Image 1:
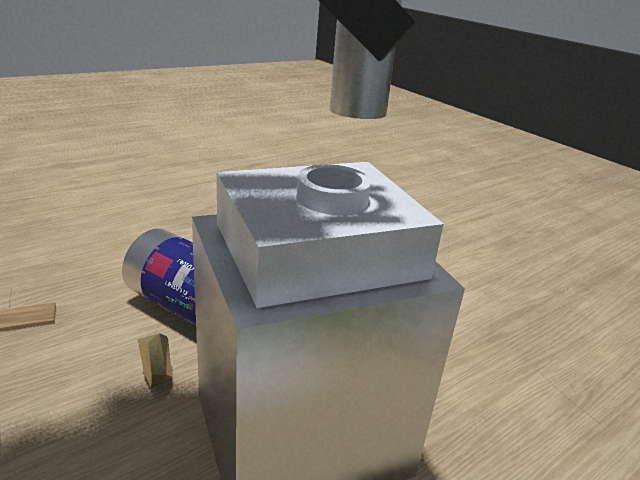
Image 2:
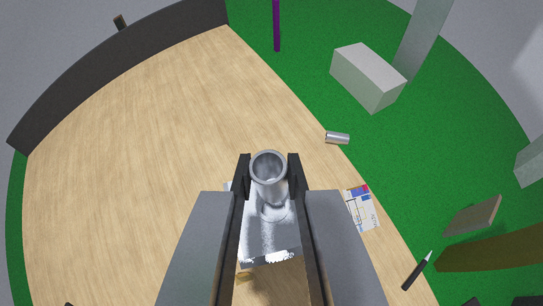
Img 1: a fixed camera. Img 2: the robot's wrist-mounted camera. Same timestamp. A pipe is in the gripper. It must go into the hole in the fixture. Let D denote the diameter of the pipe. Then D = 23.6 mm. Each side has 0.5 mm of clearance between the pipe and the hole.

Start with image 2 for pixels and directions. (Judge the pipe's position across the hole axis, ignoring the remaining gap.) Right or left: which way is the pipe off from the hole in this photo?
It's off to the right.

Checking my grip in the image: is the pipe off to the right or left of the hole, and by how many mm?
Right, 1.7 mm

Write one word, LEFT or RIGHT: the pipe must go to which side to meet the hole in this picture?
LEFT

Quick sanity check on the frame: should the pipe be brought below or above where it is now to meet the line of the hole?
Below

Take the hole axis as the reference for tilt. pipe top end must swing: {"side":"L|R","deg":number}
{"side":"R","deg":3}
